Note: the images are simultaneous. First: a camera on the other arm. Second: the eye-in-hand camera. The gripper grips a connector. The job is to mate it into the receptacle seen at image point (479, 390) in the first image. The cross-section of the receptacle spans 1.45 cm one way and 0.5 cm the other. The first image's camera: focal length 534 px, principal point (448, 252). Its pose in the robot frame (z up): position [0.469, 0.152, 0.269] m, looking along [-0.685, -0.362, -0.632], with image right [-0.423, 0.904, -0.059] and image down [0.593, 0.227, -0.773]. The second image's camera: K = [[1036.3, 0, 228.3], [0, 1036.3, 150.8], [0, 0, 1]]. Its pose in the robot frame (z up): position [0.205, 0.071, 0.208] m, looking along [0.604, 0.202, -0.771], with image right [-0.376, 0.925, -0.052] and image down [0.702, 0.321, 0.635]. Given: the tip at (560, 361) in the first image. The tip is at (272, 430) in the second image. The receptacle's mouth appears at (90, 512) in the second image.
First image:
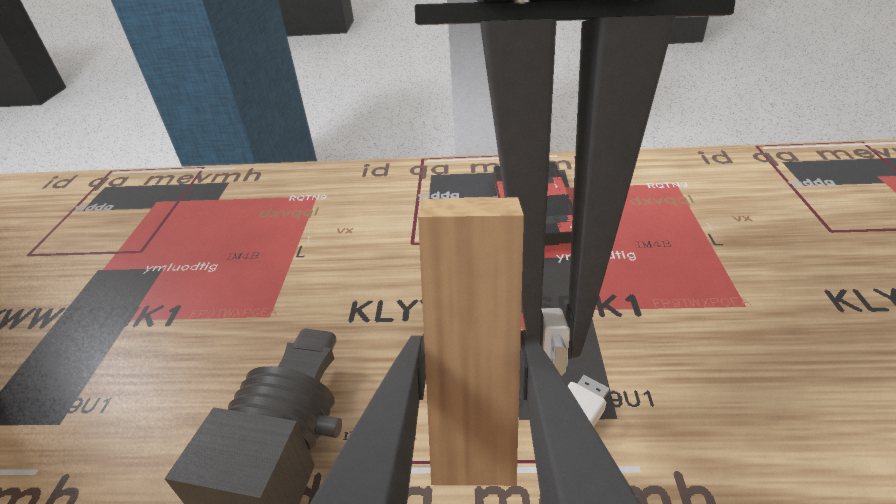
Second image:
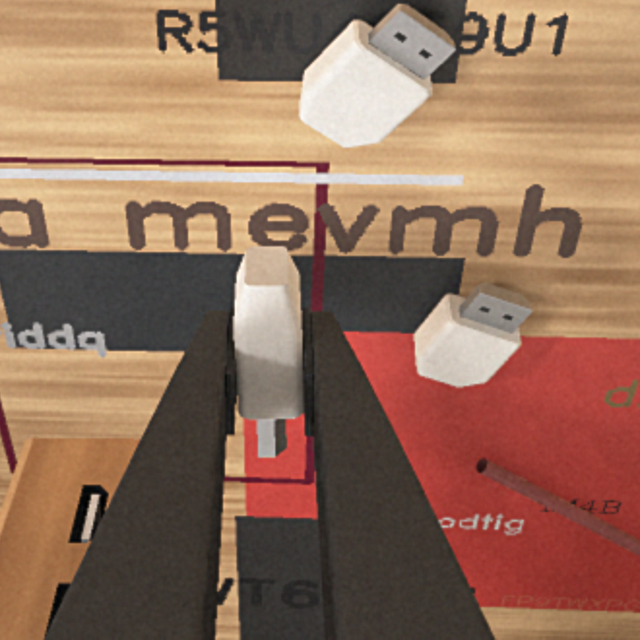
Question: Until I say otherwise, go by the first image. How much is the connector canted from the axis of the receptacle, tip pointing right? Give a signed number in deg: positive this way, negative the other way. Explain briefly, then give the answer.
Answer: Tip at (560, 361)
30 mm back along its center line: (547, 322)
If it were straight, that would be at (549, 323)
The difference has a component of 2.0 px left
At about 2.34 px/mm, that's 2.0 / 2.34 = 0.9 mm
Its rear end leans asin(0.9 / 30) = 2° that way, so its tip points right
Final answer: 2
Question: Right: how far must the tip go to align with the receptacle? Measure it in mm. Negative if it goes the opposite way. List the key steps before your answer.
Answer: Tip at (560, 361), receptacle at (479, 390)
Gap along the axis ≈ 17.6 mm
Pushed straight in, it lands at (568, 389)
Its miss has a component of 88.6 px right
Scale that way ≈ 2.87 px/mm
Offset = 88.6 / 2.87 = 30.9 mm
Final answer: -30.9
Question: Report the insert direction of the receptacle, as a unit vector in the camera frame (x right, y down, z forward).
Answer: [-0.04, 0.36, -0.93]
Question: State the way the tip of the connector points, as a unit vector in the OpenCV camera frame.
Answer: [0.00, 0.38, -0.93]
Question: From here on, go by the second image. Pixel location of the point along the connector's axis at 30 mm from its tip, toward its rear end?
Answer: (266, 268)
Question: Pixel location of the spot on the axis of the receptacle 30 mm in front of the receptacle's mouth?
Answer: (78, 362)
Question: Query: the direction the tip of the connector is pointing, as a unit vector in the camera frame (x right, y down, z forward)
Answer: [0.05, 0.92, 0.38]
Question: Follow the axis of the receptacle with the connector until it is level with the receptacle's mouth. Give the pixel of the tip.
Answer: (272, 517)
